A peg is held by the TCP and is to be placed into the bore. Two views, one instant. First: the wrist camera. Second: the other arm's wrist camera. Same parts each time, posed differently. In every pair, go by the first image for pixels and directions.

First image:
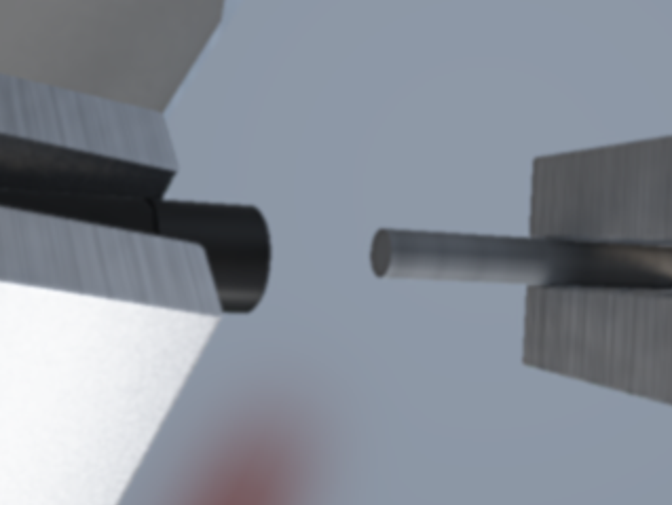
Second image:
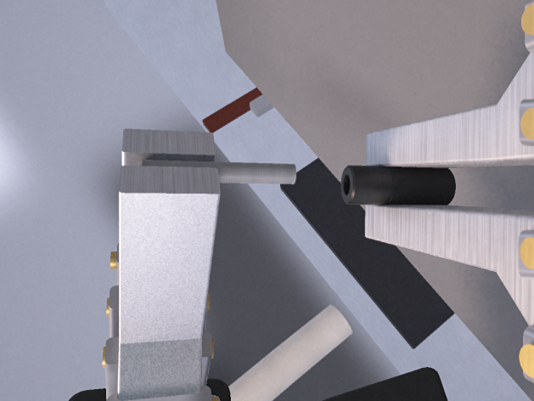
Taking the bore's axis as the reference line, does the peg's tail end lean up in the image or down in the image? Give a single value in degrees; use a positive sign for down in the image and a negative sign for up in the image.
0
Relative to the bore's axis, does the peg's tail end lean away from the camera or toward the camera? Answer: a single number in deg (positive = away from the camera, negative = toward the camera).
0
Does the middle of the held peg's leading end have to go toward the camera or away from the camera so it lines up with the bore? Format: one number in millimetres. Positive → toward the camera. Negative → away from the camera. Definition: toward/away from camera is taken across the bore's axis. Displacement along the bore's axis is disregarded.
+1.8
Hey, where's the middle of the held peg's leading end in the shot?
[380, 253]

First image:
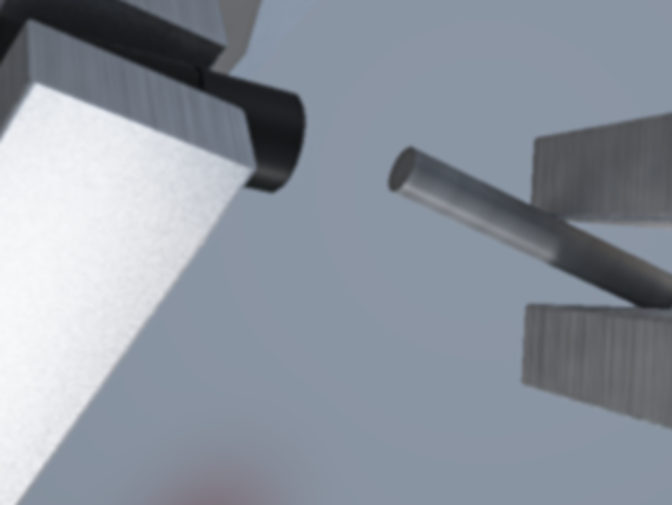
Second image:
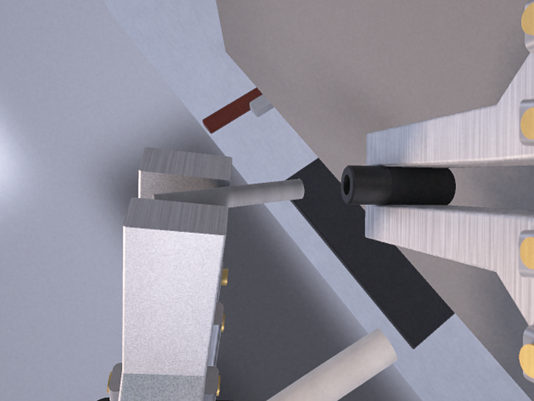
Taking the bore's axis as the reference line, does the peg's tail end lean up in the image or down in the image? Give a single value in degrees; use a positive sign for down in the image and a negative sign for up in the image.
+11
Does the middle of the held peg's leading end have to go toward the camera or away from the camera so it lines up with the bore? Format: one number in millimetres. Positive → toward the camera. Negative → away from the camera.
-1.4
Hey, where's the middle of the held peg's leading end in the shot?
[401, 168]
